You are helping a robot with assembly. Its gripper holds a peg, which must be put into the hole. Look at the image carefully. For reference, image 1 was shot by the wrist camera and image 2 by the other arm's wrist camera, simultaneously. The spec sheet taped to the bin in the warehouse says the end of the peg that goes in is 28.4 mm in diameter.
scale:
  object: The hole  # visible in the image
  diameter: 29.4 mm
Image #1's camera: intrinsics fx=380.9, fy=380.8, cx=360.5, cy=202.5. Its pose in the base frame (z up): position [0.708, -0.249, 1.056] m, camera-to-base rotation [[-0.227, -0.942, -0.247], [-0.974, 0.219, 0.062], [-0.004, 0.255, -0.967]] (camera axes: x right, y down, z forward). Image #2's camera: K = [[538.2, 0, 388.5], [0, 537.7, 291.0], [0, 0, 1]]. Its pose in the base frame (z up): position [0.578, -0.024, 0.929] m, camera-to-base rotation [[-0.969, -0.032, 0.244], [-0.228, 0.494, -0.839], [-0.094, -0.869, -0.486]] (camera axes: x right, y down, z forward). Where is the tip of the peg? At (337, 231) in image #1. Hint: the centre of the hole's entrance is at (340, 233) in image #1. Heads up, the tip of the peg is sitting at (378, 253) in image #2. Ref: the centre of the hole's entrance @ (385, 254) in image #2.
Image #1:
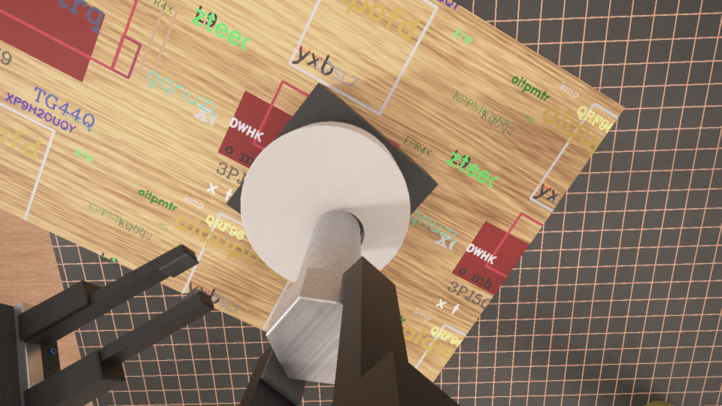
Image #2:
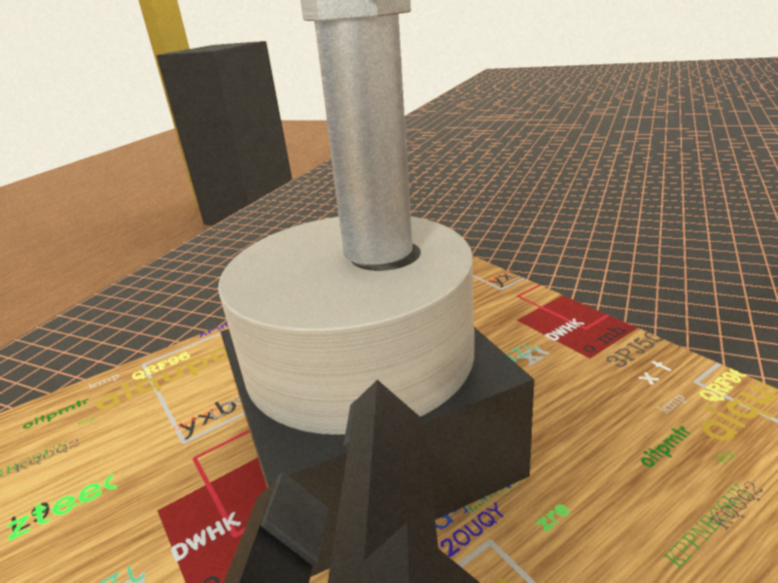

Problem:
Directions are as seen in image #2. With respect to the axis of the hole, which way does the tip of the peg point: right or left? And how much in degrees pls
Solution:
1° left
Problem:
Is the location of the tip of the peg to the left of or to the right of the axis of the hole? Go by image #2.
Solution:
Left
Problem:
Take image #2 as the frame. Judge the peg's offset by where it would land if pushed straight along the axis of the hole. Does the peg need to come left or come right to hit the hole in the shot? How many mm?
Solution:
Right, 3.0 mm
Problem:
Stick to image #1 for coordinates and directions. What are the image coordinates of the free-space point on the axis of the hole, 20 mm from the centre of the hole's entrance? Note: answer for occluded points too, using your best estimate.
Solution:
(338, 245)
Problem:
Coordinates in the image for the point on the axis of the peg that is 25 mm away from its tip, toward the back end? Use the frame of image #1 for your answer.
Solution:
(334, 246)
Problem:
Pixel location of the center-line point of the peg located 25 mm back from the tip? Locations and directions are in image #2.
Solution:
(372, 194)
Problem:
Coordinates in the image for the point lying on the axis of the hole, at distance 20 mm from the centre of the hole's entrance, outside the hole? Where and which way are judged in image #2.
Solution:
(380, 209)
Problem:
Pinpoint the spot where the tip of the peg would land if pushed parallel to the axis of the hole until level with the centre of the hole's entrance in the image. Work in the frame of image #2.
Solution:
(378, 256)
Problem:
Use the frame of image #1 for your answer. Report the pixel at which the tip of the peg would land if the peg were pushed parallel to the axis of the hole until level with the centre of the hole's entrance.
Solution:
(337, 230)
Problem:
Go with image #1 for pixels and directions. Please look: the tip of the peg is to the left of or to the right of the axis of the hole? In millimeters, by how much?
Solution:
2.4 mm left
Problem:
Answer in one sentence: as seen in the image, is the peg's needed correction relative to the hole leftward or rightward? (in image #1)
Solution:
Its needed correction is rightward.
